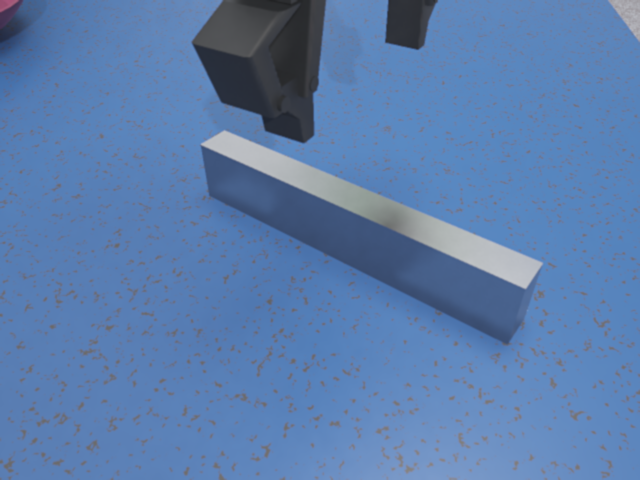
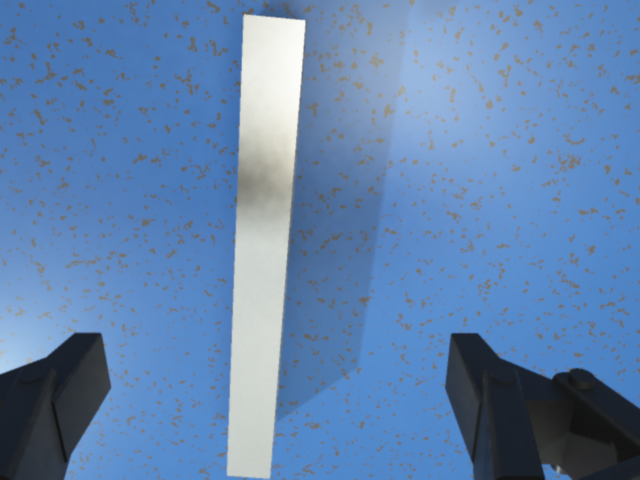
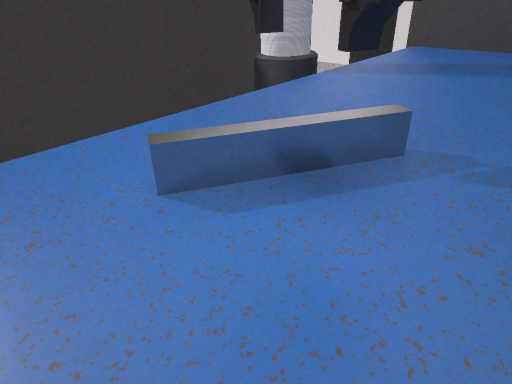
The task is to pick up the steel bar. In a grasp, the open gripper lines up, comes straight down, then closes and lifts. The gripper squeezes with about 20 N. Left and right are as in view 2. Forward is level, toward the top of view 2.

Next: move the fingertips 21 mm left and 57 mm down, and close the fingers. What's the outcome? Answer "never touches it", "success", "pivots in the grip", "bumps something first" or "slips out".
success

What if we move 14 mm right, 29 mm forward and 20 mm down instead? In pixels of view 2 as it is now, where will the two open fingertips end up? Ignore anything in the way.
[173, 216] and [495, 216]

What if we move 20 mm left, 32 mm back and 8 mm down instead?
[61, 441] and [356, 441]

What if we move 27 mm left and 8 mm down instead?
[10, 343] and [332, 343]

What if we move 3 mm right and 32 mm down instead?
[159, 296] and [434, 297]
